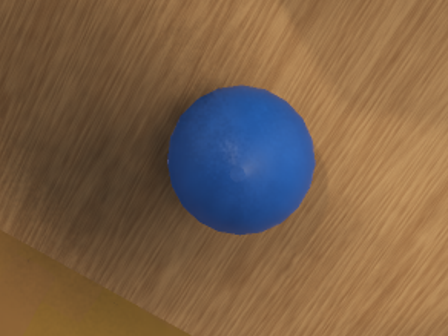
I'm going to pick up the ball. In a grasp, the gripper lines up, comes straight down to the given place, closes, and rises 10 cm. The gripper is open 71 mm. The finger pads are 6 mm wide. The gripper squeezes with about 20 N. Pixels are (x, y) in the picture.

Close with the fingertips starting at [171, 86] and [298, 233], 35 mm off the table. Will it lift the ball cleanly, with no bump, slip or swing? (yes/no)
yes
